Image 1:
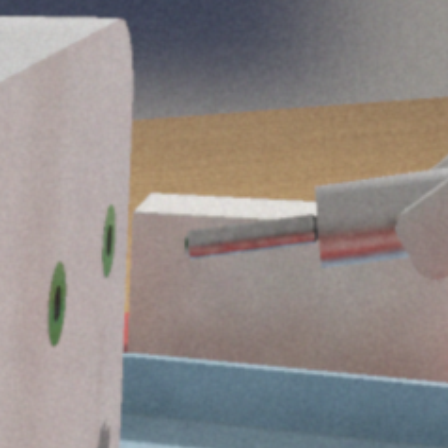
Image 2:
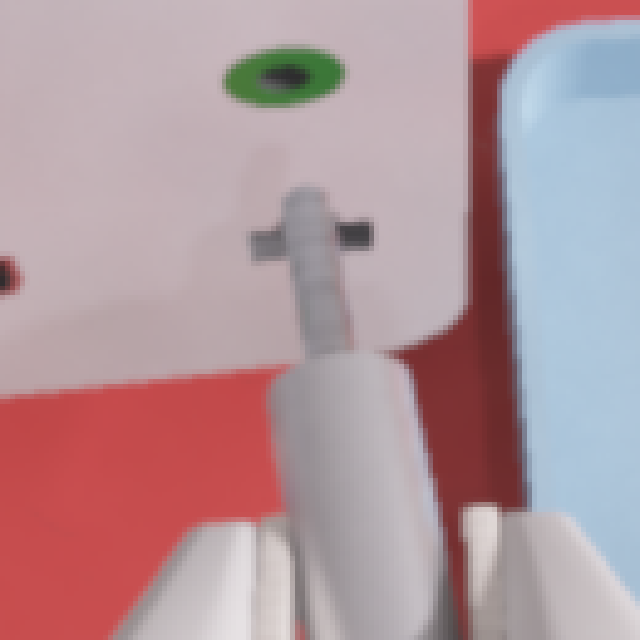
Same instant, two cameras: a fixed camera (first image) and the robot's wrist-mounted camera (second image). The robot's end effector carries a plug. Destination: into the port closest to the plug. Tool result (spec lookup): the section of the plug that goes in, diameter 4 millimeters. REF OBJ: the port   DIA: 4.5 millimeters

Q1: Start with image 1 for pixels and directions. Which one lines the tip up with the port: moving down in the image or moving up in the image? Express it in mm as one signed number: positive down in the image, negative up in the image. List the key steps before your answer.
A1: Tip at [185, 245], port at [108, 241]
Gap along the axis ≈ 10.7 mm
Pushed straight in, it lands at [109, 241]
Its miss has a component of 0.2 px down in the image
Scale that way ≈ 7.37 px/mm
Offset = 0.2 / 7.37 = 0.0 mm
Final answer: 0.0
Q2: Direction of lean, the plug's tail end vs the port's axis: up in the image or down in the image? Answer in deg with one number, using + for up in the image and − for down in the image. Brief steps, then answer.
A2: Tip at [185, 245]
20 mm back along its center line: [333, 225]
If it were straight, that would be at [333, 253]
The difference has a component of 28.1 px up in the image
At about 7.67 px/mm, that's 28.1 / 7.67 = 3.7 mm
Its tail end leans asin(3.7 / 20) = 11° that way, so its tip points down in the image
Final answer: 11
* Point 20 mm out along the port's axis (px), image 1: [253, 249]
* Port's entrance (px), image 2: [284, 78]
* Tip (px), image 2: [303, 195]
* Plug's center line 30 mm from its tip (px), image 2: [363, 534]
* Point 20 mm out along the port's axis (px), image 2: [307, 304]
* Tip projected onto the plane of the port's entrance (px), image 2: [291, 78]
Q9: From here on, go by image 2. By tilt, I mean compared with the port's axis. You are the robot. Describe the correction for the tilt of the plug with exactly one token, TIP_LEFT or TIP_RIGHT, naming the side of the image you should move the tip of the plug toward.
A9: TIP_RIGHT
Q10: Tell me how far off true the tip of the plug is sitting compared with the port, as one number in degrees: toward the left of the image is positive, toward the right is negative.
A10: 3°
